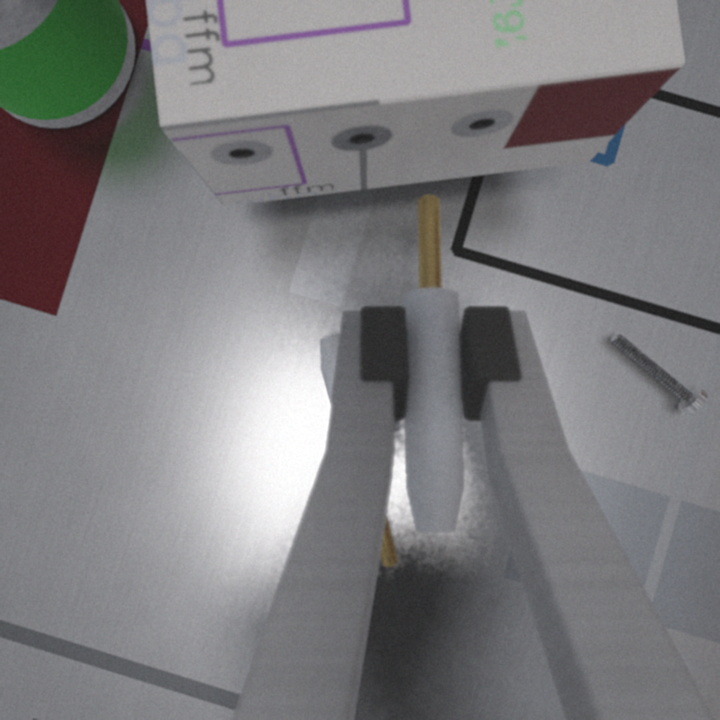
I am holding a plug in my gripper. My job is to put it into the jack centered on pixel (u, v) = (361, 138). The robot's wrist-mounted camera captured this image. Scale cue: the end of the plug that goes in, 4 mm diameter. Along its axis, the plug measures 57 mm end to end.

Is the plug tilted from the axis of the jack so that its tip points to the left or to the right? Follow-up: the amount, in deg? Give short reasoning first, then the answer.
Tip at (428, 197)
50 mm back along its center line: (434, 486)
If it were straight, that would be at (463, 480)
The difference has a component of 30.9 px to the left
At about 5.99 px/mm, that's 30.9 / 5.99 = 5.2 mm
Its back end leans asin(5.2 / 50) = 6° that way, so its tip points to the right
=> 6° right
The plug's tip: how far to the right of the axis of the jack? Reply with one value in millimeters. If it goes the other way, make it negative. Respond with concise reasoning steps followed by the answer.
Tip at (428, 197), jack at (361, 138)
Gap along the axis ≈ 8.7 mm
Pushed straight in, it lands at (422, 149)
Its miss has a component of 59.0 px to the right
Scale that way ≈ 5.9 px/mm
Offset = 59.0 / 5.9 = 10.0 mm
=> 10.0
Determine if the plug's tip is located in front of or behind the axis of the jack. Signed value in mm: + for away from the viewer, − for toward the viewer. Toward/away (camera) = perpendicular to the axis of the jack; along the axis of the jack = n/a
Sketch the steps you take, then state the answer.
Tip at (428, 197), jack at (361, 138)
Gap along the axis ≈ 8.7 mm
Pushed straight in, it lands at (422, 149)
Its miss has a component of 20.3 px away from the viewer
Scale that way ≈ 2.22 px/mm
Offset = 20.3 / 2.22 = 9.1 mm
=> 9.1
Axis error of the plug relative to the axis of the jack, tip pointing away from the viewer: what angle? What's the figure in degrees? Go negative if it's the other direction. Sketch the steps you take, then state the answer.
If it were straight, the plug would be seen about 74° from end-on
It's seen about 64° from end-on
Its back end leans 74 - 64 = 10° toward the viewer, so its tip points away from the viewer
=> 10
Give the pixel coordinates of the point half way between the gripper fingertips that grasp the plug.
(431, 329)
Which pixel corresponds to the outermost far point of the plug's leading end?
(428, 201)
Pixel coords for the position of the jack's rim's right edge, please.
(374, 136)
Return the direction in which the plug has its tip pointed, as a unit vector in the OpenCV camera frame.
[0.00, -0.98, 0.18]
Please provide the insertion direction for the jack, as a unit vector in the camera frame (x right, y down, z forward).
[-0.12, -0.99, 0.03]
